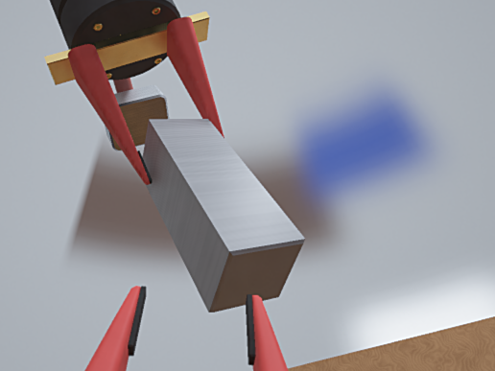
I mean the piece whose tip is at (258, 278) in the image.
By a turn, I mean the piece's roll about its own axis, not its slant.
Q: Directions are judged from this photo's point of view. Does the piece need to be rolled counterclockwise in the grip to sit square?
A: Yes
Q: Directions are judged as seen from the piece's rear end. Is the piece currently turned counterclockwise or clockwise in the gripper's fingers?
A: Counterclockwise
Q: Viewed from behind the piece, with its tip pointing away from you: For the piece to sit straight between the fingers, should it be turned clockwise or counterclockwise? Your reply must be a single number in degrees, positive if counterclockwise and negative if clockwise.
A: -20
